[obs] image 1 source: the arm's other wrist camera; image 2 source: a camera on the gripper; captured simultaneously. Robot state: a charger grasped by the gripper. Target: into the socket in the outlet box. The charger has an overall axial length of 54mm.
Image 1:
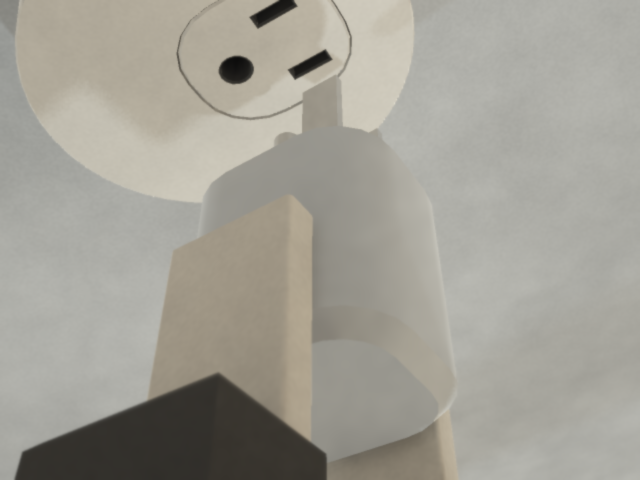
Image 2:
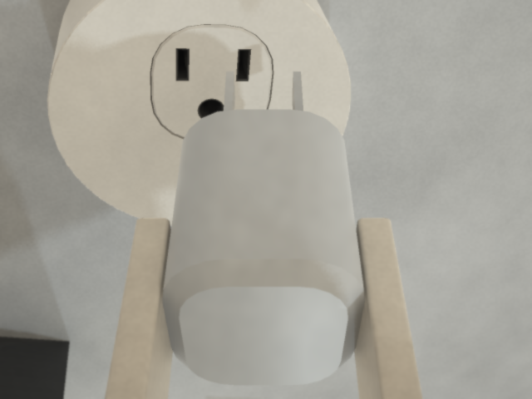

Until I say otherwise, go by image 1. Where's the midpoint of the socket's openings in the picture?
[266, 53]
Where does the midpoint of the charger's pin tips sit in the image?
[316, 126]
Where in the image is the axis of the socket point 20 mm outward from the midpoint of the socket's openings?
[283, 133]
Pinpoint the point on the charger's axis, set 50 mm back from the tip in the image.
[316, 382]
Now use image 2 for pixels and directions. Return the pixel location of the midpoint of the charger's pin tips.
[263, 104]
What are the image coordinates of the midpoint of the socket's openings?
[212, 86]
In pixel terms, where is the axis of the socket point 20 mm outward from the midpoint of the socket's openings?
[221, 140]
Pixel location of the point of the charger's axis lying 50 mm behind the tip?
[263, 317]
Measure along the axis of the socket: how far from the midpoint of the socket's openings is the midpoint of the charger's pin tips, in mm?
11.7 mm
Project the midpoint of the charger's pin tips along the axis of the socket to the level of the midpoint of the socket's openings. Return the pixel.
[255, 75]
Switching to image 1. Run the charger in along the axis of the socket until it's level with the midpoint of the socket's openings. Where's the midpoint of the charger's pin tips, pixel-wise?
[305, 81]
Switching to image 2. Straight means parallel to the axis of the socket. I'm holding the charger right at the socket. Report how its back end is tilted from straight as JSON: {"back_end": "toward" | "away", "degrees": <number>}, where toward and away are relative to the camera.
{"back_end": "away", "degrees": 5}
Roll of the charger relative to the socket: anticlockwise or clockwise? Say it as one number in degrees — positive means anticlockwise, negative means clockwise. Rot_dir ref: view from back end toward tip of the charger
6
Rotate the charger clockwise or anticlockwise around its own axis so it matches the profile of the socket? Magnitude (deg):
Clockwise, 6°
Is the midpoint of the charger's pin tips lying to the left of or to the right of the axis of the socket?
Right
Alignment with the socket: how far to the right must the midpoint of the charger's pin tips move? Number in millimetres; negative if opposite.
-9.5
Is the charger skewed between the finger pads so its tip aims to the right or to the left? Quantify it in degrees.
0°
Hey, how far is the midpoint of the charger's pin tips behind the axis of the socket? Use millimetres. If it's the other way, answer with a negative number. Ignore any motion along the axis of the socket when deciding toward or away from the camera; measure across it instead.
-0.4
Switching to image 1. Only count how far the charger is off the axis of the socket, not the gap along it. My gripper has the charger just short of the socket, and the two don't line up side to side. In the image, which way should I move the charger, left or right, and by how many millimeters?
Left, 5.5 mm
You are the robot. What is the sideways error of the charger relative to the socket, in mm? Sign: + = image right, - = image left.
+5.5 mm
